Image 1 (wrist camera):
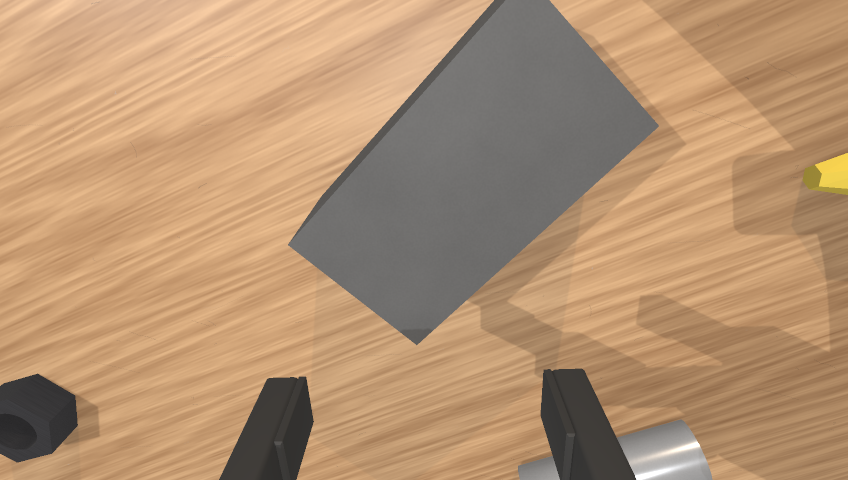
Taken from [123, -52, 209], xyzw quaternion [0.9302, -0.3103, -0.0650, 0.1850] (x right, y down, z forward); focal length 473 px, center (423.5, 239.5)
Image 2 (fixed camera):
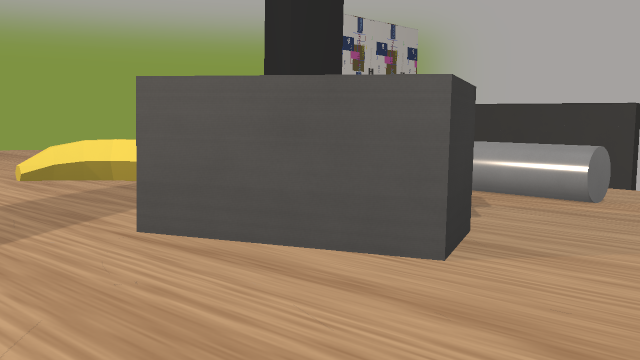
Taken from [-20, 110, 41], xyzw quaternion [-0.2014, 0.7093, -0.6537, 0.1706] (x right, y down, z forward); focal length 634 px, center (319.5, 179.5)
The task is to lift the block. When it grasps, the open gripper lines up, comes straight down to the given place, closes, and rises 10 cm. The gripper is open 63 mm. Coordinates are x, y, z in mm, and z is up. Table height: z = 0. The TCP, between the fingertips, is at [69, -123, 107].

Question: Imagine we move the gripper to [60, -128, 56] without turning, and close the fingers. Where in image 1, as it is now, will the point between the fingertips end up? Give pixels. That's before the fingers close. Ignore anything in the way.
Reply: [414, 323]

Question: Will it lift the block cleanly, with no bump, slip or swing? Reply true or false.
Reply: false
